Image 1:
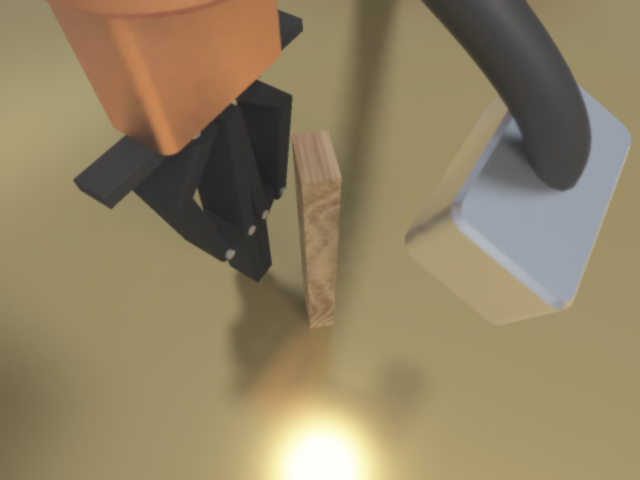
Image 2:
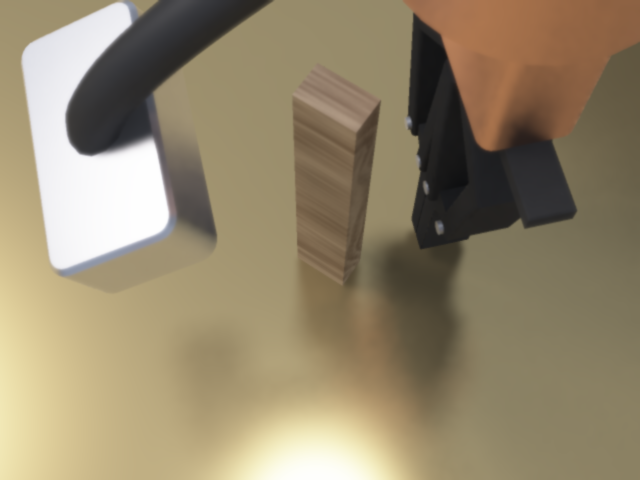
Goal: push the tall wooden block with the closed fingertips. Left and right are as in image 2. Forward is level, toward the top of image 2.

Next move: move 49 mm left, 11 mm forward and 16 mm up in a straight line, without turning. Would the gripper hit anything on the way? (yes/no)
yes
